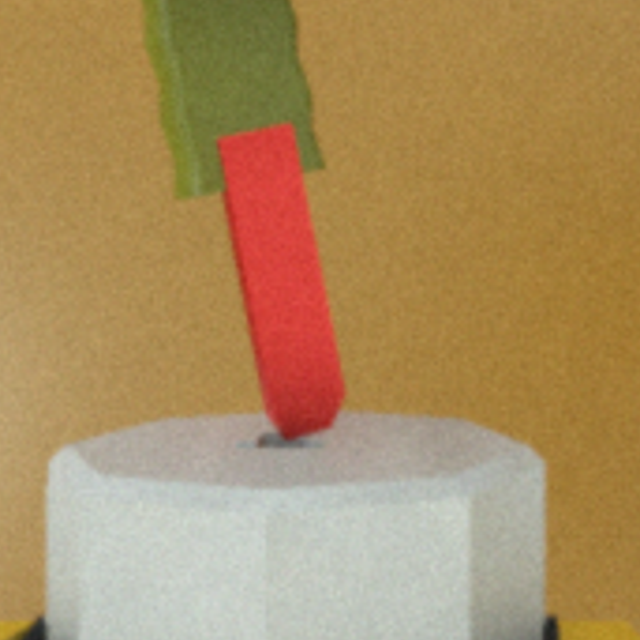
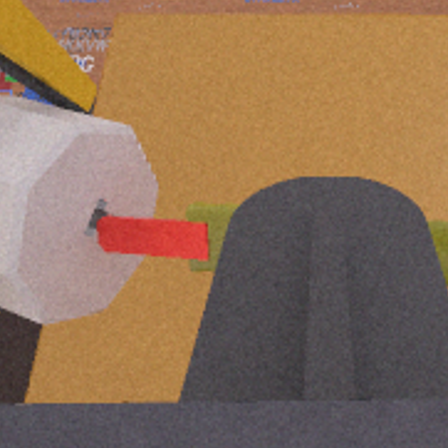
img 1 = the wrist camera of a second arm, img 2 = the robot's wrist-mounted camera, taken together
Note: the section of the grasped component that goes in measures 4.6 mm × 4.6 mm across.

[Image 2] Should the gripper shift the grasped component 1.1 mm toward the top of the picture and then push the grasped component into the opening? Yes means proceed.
No. Tilt the grasped component's back end 12° toward the bottom of the picture, pivoting on its tip. Twist it 29° clockwise, as seen from its back end. Then make that move, and slide it straight in.
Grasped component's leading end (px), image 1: [300, 432]
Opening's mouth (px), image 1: [281, 440]
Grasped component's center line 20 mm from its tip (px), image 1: [233, 94]
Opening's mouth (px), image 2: [103, 221]
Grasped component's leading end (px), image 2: [104, 230]
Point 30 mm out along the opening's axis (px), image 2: [294, 284]
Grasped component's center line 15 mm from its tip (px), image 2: [198, 237]
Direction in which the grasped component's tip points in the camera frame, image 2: [-0.91, -0.05, 0.42]
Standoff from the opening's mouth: 0.4 mm
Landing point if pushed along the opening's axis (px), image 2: [101, 229]
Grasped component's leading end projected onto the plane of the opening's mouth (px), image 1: [300, 439]
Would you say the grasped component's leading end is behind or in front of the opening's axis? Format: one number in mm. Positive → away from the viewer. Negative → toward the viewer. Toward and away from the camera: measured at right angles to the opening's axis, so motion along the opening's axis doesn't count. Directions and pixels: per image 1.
0.2
